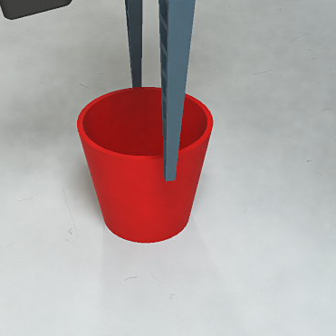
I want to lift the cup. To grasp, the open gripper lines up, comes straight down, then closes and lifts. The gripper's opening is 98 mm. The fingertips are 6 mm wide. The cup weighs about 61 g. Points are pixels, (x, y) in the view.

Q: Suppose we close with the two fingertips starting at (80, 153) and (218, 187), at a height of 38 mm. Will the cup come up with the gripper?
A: Yes
